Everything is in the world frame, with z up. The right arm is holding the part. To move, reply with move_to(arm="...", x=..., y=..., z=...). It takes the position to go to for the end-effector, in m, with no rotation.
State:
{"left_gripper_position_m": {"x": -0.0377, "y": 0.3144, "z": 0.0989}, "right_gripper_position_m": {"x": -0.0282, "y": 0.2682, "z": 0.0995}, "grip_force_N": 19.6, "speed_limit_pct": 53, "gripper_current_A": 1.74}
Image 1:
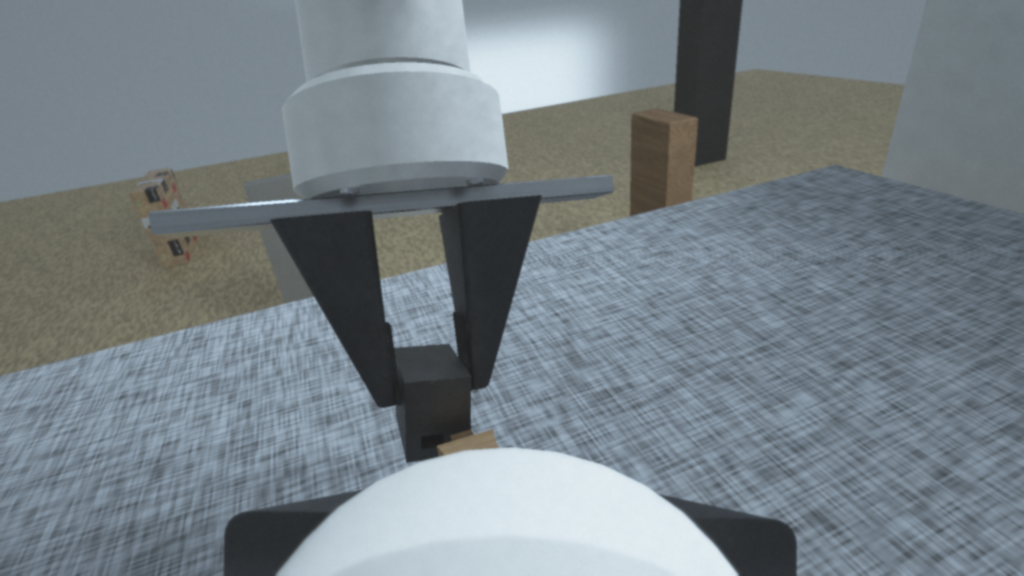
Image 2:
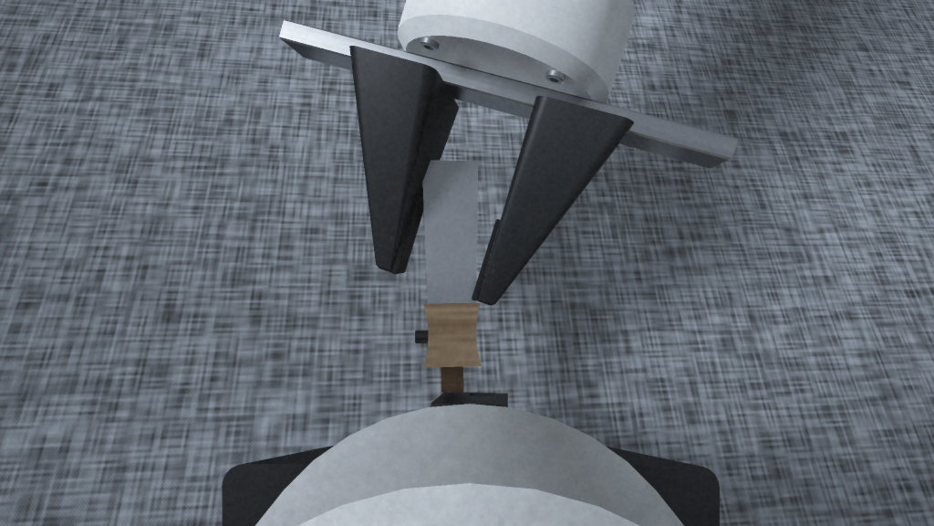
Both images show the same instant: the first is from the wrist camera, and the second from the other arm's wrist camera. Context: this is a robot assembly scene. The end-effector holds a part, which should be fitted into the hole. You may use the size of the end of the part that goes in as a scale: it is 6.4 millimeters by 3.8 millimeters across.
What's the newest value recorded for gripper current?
1.74 A

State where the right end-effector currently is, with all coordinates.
{"x": -0.0282, "y": 0.2682, "z": 0.0995}

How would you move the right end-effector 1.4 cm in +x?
move_to(arm="right", x=-0.0142, y=0.2682, z=0.0995)
